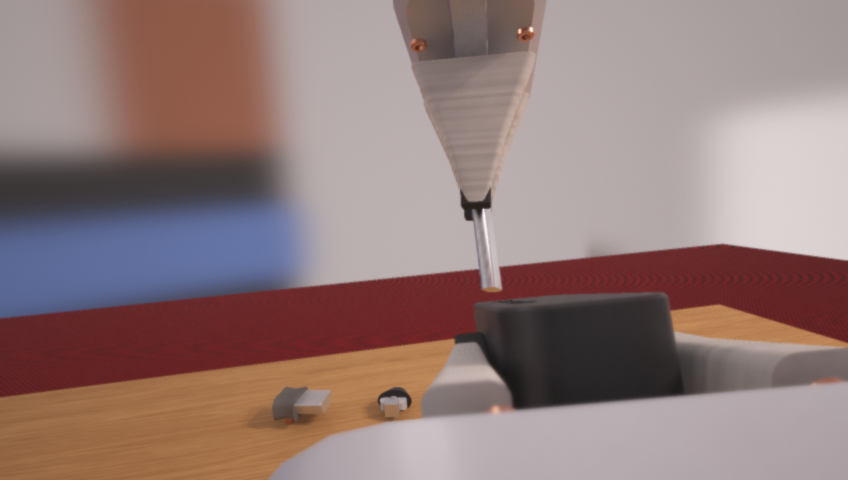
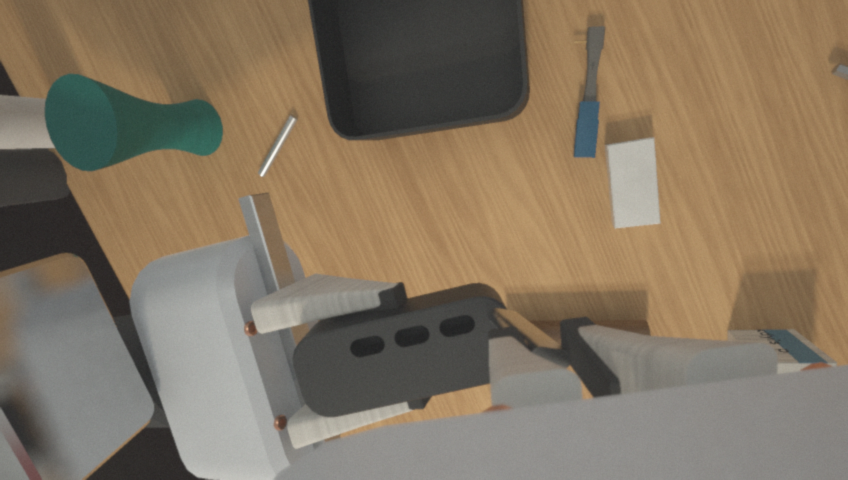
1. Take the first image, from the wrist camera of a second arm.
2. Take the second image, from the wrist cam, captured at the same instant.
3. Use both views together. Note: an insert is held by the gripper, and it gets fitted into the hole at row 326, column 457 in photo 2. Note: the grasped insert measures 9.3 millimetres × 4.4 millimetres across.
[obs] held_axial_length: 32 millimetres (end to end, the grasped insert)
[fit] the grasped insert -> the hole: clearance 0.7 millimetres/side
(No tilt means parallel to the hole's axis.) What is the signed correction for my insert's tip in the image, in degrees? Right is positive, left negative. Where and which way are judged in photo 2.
10°
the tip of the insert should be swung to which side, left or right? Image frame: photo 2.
right
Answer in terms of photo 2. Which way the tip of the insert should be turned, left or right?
It should be turned to the right.
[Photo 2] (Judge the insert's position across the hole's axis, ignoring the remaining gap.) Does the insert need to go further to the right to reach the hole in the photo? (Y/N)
N
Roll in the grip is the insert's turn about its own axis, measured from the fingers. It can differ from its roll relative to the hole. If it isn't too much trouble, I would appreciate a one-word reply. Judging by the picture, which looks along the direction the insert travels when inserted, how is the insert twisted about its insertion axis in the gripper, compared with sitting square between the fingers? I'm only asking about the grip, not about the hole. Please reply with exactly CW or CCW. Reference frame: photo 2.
CW
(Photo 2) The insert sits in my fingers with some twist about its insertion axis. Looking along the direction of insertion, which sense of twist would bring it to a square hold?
Counterclockwise
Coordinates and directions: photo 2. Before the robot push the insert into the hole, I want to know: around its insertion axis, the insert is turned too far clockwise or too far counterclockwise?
Too far clockwise
